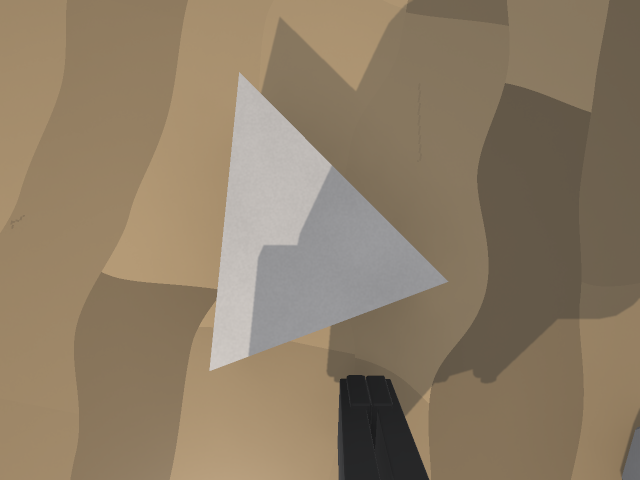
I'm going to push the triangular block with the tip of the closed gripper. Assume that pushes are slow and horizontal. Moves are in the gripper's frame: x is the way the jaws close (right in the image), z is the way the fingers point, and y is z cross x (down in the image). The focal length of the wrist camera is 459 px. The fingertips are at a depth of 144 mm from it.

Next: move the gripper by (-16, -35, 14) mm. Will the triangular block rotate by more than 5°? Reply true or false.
false

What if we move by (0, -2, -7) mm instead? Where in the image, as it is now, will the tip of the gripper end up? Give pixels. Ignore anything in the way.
(366, 419)
